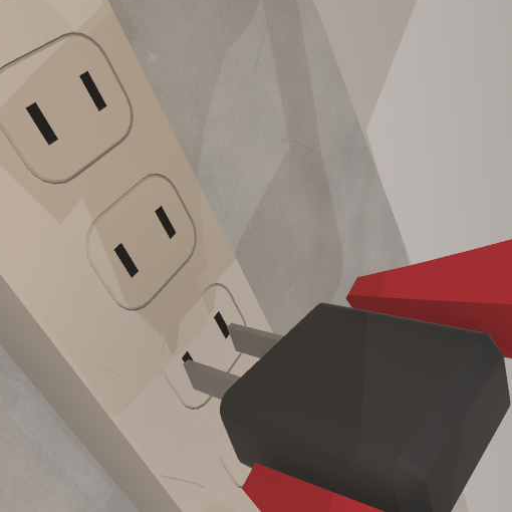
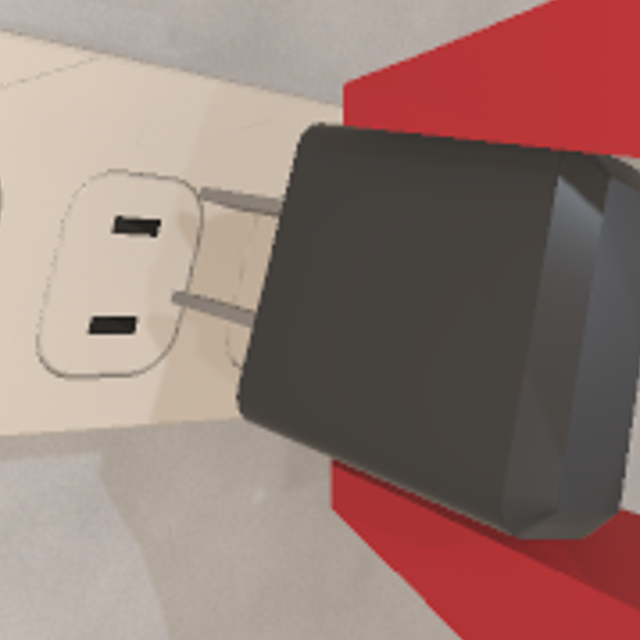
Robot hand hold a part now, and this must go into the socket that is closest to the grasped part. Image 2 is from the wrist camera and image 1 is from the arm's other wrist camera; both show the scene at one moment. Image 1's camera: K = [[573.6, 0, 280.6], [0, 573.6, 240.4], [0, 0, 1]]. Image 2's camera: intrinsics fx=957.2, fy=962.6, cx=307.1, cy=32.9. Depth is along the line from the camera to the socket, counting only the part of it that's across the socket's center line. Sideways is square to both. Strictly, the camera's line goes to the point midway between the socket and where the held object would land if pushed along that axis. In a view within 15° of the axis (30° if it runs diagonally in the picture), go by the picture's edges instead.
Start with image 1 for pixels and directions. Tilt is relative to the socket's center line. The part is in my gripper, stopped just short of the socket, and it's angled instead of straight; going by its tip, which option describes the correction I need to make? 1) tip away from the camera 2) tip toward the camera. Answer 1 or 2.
2
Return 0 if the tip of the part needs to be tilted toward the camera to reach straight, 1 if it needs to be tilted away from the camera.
0
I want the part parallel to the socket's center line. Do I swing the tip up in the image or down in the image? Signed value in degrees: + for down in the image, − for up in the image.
6
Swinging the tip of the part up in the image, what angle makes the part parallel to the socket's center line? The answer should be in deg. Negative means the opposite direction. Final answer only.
-6
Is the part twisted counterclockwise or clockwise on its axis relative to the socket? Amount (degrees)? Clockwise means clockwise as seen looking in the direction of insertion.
8° clockwise
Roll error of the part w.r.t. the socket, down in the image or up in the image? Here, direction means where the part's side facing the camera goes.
Up
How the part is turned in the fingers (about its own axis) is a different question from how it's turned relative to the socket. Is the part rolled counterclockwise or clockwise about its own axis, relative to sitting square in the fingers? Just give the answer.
Clockwise
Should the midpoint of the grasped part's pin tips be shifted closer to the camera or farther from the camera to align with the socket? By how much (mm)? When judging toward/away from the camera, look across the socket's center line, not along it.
7.6 mm farther
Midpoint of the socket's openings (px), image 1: (207, 344)
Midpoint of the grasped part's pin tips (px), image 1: (211, 354)
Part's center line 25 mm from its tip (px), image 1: (305, 384)
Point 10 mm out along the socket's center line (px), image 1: (241, 349)
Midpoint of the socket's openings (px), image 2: (125, 275)
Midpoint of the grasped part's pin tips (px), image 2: (203, 248)
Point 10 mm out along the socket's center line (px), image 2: (167, 300)
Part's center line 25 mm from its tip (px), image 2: (346, 282)
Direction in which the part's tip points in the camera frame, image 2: [-0.68, 0.02, 0.73]
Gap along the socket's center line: 8.5 mm
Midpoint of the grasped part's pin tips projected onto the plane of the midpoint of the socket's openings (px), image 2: (166, 230)
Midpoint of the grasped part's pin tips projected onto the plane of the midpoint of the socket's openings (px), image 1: (182, 350)
